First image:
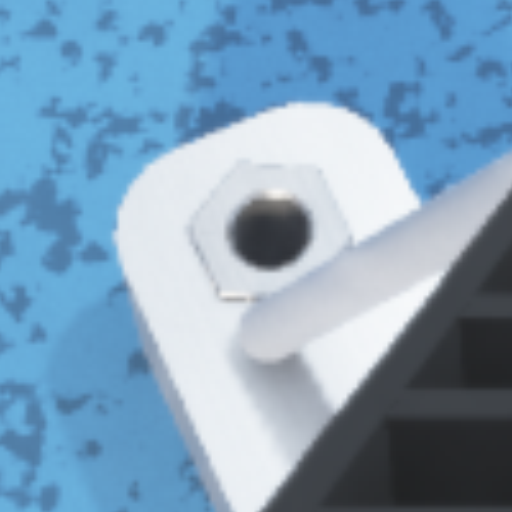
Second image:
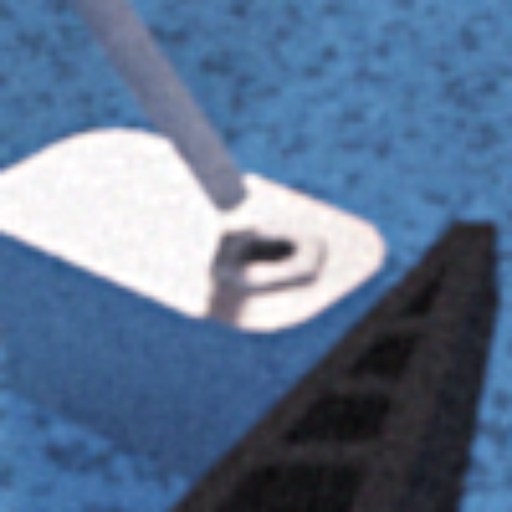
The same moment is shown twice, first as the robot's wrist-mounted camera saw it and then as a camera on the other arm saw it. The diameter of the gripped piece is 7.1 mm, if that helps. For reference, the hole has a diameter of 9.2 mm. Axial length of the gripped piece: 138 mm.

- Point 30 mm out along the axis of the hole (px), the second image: (258, 78)
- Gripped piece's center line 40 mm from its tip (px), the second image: (106, 13)
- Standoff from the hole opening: 1.7 mm
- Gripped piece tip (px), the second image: (232, 201)
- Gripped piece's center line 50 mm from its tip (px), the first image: (477, 213)
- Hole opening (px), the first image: (270, 229)
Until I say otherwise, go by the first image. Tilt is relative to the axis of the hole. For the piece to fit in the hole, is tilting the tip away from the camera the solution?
No
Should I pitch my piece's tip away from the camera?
No.
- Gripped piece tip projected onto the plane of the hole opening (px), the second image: (233, 210)
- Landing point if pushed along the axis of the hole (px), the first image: (267, 335)
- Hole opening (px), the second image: (267, 249)
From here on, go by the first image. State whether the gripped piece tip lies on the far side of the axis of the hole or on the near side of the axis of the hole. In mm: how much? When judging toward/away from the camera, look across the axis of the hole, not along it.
Near side, 13.1 mm
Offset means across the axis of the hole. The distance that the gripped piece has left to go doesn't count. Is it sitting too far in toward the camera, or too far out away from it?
Too far in toward the camera
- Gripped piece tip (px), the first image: (267, 331)
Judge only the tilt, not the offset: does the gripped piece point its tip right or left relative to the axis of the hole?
Left
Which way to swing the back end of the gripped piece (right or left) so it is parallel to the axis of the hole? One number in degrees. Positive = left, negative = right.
24.8
